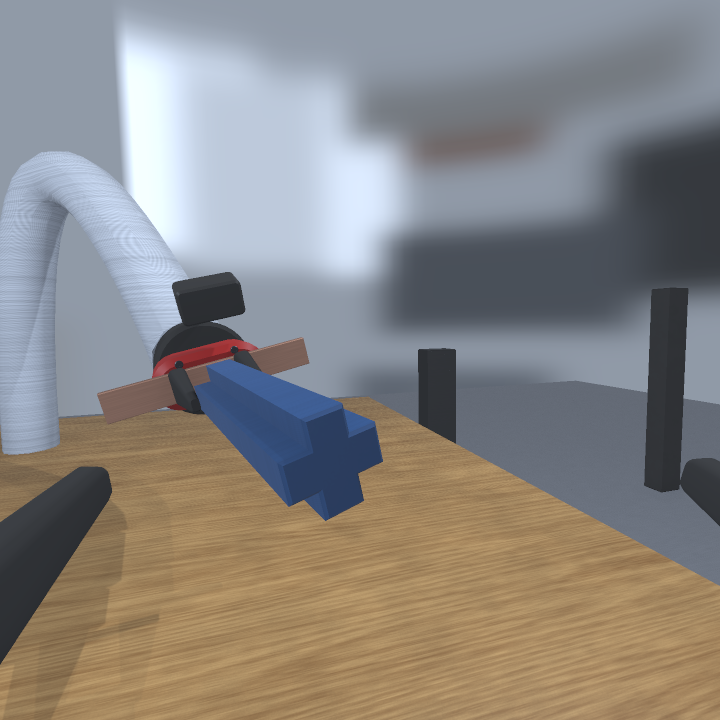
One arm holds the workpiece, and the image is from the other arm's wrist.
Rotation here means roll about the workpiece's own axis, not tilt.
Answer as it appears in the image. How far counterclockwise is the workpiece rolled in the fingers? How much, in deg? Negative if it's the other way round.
0.0
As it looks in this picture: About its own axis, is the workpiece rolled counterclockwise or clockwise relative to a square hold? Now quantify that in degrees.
0.0°
